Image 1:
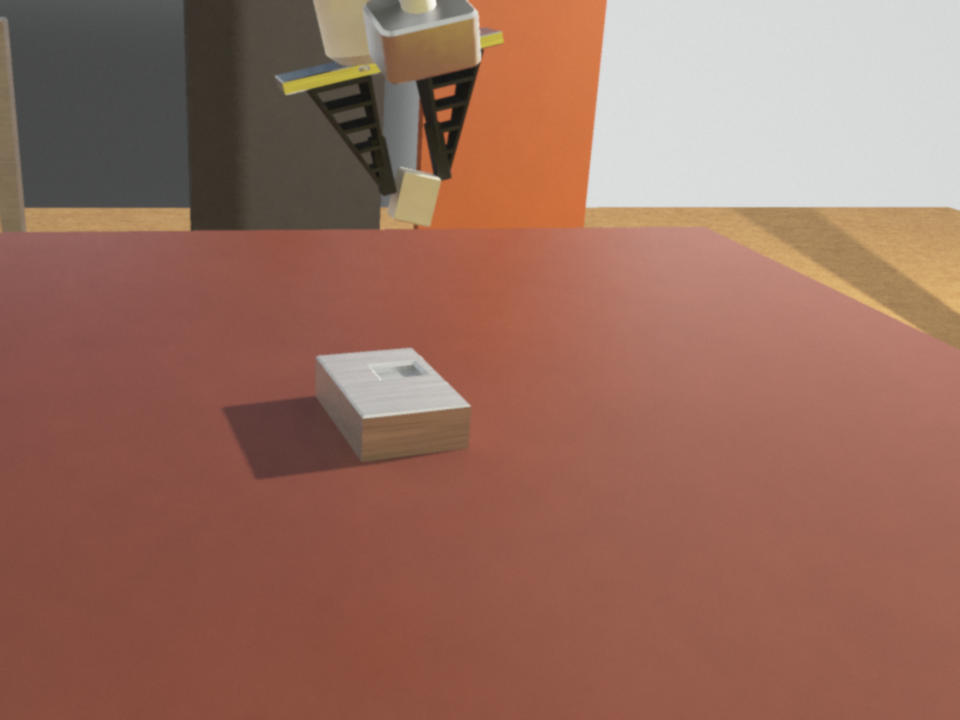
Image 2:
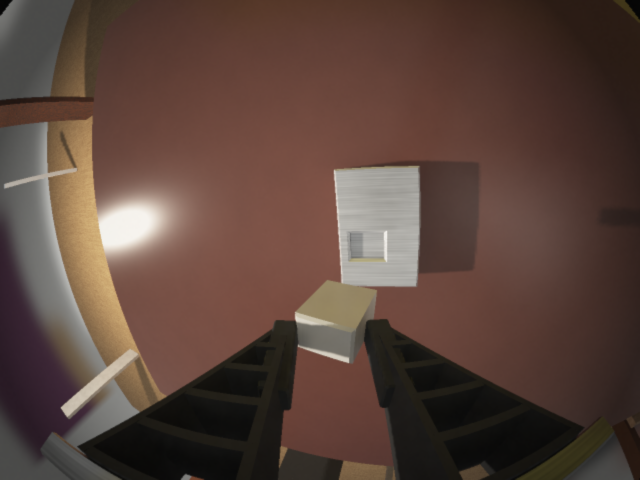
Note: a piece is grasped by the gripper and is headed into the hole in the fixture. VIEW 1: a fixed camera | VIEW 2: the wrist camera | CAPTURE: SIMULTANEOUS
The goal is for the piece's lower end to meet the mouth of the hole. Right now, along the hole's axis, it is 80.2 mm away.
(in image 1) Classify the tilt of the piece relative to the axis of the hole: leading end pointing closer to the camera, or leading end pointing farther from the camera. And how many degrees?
Closer, 5°

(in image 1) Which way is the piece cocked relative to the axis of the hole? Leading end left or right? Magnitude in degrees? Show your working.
Leading end at (408, 221)
20 mm back along its center line: (417, 181)
If it were straight, that would be at (409, 180)
The difference has a component of 7.7 px right
At about 2.07 px/mm, that's 7.7 / 2.07 = 3.7 mm
Its back end leans asin(3.7 / 20) = 11° that way, so its leading end points left
Answer: Left, 11°
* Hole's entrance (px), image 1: (398, 369)
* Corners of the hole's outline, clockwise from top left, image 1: (371, 365), (413, 361), (425, 373), (382, 377)
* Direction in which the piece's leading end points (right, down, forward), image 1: [-0.25, 0.94, 0.25]
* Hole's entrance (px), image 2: (367, 246)
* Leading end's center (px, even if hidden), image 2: (351, 300)
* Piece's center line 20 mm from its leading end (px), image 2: (328, 332)
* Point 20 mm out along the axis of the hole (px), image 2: (364, 257)
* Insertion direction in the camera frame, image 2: [0.25, -0.32, 0.91]
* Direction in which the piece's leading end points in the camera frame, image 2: [0.44, -0.32, 0.84]
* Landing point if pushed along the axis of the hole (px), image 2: (366, 239)
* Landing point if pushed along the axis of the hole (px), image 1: (401, 373)

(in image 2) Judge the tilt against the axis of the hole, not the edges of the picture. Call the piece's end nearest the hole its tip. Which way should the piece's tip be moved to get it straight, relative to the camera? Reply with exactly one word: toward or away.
away

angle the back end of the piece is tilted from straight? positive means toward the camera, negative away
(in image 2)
-3°

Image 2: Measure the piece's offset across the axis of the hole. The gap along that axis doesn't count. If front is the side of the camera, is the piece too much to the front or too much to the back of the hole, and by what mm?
Too much to the front, 5.2 mm.

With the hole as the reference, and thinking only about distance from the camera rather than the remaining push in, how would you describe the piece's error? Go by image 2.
Closer to the camera than the target
